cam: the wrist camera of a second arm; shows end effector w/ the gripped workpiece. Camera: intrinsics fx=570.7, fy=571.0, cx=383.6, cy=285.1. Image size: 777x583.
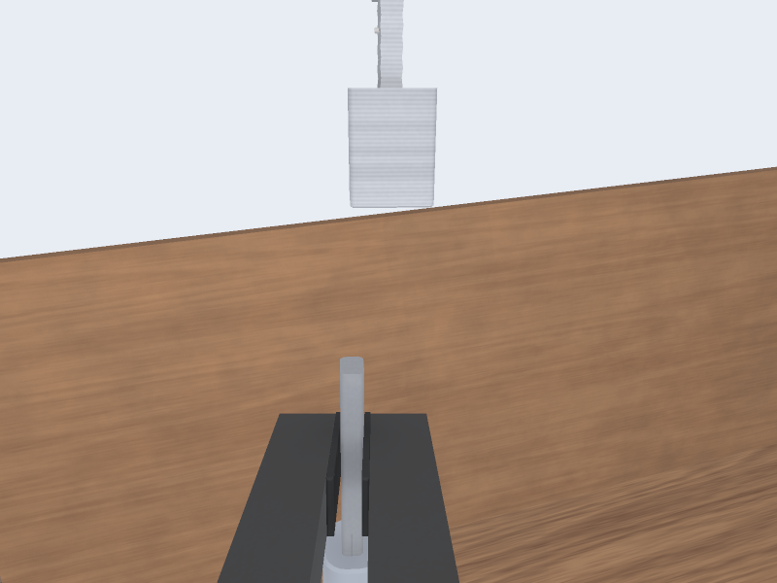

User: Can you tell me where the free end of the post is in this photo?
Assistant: (351, 365)

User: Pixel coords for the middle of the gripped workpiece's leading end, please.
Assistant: (388, 198)

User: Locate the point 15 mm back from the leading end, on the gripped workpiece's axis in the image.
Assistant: (389, 110)

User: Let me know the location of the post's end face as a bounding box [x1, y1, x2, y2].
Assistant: [339, 356, 364, 374]

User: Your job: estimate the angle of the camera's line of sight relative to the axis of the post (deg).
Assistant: 63

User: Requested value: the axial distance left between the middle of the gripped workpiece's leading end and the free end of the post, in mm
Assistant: 30

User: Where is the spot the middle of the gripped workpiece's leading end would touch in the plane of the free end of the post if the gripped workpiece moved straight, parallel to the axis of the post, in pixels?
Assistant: (386, 350)

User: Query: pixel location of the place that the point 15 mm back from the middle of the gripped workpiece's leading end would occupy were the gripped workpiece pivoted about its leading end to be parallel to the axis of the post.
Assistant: (390, 110)

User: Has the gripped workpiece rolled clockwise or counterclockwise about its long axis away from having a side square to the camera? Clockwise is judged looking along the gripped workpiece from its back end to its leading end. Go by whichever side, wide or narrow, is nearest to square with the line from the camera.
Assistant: Counterclockwise

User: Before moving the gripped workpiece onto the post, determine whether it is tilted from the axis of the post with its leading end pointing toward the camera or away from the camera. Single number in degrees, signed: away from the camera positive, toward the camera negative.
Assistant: 0

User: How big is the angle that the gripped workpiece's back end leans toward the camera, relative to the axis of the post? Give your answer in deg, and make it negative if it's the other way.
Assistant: 0

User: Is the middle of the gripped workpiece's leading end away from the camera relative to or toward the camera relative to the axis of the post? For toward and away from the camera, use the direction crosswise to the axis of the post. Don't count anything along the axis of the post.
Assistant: Away

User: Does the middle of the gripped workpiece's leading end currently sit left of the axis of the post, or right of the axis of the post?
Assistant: Right
